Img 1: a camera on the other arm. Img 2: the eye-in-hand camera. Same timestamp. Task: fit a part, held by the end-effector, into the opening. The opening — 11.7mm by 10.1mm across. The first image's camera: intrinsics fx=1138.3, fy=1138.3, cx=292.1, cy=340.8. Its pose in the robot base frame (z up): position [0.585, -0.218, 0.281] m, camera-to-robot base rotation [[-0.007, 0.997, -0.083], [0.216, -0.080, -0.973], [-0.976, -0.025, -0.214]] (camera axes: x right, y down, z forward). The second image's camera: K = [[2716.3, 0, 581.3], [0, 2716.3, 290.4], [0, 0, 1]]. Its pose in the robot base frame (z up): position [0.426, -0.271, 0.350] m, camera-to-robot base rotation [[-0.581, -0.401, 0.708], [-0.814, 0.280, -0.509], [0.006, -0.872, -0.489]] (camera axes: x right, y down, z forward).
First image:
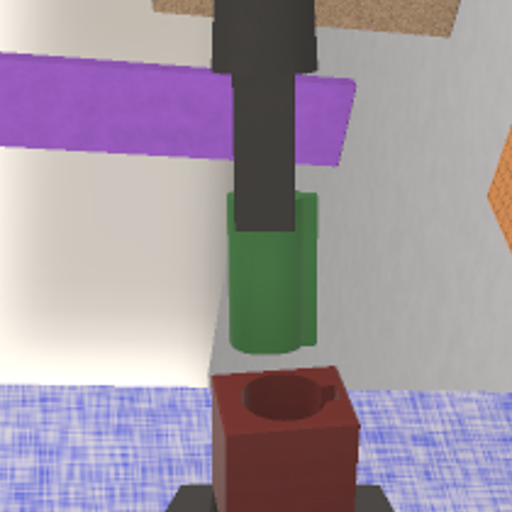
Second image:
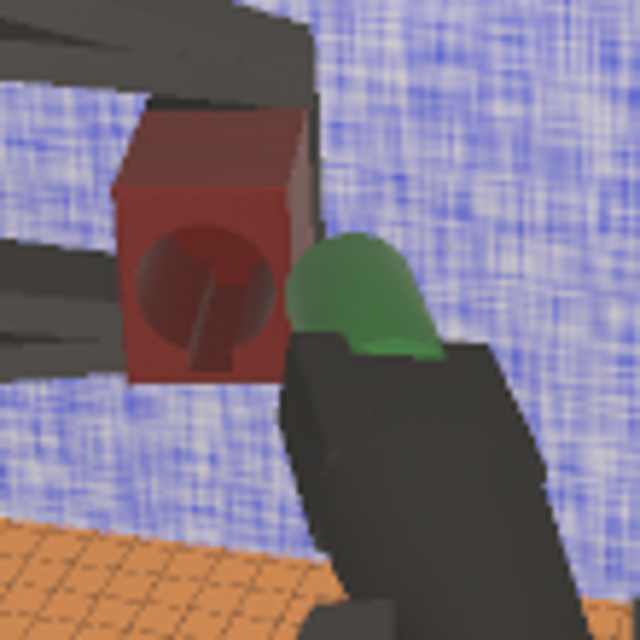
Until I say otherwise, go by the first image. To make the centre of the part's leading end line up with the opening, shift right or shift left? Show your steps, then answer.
Leading end at [267, 343], opening at [283, 396]
Gap along the axis ≈ 1.1 mm
Pushed straight in, it lands at [266, 351]
Its miss has a component of 17.9 px left
Scale that way ≈ 8.2 px/mm
Offset = 17.9 / 8.2 = 2.2 mm
Final answer: right
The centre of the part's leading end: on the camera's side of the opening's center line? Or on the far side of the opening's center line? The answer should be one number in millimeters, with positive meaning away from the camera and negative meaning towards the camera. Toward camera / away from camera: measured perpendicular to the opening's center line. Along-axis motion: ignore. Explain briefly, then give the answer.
The first image: leading end at [267, 343], opening at [283, 396]
The second image: leading end at [348, 290], opening at [205, 289]
Let g be the gap along the axis, d the offset away from the first image's camera, and s the offset to the right in the first image
s ≈ -2.2 mm
In the first image it looks 6.6 mm out along the axis: 0.83 g + 0.55 d + 0.01 s = 6.6
In the second image it looks 9.8 mm across the axis (right is positive): 0.99 d + 0.14 s = 9.8
Solving: g = 1.2 mm, d = 10.2 mm
Final answer: 10.2
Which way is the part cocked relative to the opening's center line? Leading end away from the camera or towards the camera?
towards
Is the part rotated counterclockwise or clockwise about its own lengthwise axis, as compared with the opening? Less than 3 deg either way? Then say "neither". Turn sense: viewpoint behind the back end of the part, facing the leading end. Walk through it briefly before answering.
Across its leading end, its midline runs from [225, 343] to [308, 343]
Matched to the opening, that would run from [226, 346] to [307, 341]
So it's rolled about 10° clockwise
Final answer: clockwise
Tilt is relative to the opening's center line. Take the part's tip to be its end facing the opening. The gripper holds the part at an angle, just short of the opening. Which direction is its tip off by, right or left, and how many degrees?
Right, 2 degrees
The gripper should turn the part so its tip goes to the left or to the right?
So the tip goes to the left.
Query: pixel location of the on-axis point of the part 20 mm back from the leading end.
[265, 185]
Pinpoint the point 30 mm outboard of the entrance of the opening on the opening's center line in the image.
[290, 157]
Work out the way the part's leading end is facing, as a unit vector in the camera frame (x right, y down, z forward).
[0.00, 0.95, 0.31]
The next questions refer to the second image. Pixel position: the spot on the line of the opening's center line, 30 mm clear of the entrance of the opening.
[148, 480]
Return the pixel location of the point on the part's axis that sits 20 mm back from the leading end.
[394, 411]
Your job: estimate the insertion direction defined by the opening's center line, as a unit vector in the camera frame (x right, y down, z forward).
[-0.01, -0.40, 0.92]
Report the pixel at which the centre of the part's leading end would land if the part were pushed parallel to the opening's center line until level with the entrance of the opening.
[349, 284]
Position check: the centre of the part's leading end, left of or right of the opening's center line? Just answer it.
right
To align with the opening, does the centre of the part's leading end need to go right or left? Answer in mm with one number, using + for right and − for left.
-10.0
